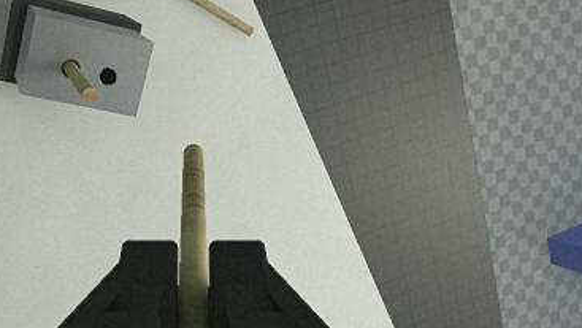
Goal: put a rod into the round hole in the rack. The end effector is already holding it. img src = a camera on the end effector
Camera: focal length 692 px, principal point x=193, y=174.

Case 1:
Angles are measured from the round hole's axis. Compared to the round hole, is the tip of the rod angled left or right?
Right.
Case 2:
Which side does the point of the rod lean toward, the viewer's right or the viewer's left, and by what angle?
The viewer's right, 16°
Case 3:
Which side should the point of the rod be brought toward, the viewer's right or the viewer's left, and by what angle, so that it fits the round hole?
The viewer's left, 16°
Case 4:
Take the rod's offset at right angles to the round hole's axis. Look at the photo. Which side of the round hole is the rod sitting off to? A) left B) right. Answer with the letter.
B
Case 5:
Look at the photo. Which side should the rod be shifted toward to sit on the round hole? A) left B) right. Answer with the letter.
A
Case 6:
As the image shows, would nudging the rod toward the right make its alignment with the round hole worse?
Yes
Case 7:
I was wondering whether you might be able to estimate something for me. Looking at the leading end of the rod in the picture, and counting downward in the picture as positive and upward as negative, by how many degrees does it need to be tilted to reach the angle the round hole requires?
+6°
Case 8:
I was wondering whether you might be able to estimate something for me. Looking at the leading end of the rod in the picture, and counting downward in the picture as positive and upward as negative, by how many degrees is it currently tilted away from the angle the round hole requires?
-6°
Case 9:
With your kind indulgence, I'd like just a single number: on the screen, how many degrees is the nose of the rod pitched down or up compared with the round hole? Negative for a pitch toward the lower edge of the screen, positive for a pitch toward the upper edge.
+6°
